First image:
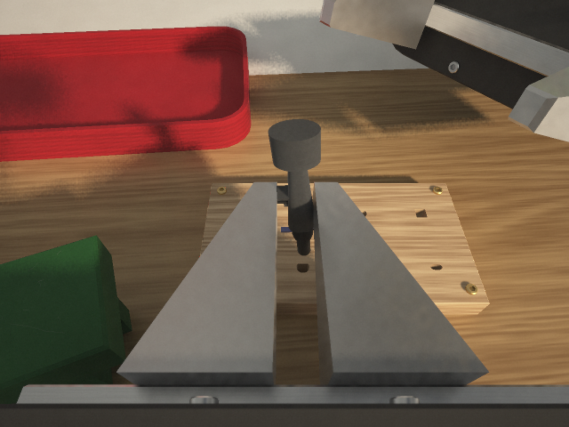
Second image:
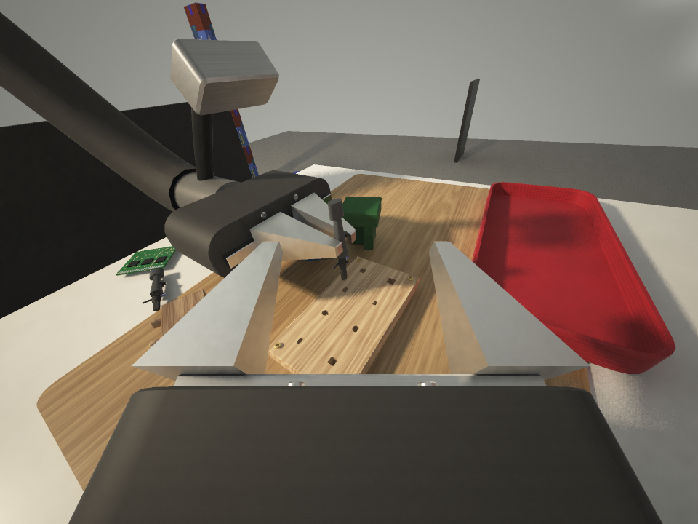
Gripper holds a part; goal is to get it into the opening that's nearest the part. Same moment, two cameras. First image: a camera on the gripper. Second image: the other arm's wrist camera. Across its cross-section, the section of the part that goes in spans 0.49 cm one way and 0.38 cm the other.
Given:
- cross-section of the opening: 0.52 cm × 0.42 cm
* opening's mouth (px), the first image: [302, 267]
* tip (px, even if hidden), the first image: [304, 251]
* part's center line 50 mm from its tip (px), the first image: [297, 163]
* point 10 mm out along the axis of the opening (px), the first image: [304, 254]
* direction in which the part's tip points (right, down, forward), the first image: [0.08, 0.54, 0.84]
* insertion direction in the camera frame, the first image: [0.00, 0.60, 0.80]
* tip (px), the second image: [344, 279]
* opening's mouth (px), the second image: [345, 289]
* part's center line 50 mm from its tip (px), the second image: [337, 218]
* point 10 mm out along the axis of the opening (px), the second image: [344, 280]
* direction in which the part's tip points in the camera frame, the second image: [0.09, 0.84, 0.54]
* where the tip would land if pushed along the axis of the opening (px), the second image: [345, 289]
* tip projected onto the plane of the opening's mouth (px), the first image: [302, 266]
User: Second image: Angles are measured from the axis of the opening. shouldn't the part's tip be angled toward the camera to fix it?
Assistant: no
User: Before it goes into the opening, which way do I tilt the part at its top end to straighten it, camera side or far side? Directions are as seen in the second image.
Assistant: Camera side
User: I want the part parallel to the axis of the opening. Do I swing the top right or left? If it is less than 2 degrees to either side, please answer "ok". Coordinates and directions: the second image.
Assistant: ok
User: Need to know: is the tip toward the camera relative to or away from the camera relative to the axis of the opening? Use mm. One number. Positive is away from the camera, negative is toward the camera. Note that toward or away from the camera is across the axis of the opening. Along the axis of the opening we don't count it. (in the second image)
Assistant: -0.1
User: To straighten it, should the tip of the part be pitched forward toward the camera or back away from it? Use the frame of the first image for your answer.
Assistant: The tip should be pitched forward toward the camera.
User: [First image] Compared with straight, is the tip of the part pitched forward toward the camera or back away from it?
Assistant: The tip is pitched back away from the camera.
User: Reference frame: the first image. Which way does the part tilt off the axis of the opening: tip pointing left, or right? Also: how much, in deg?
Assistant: right, 4 degrees
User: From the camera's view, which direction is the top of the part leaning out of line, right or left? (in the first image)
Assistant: Left
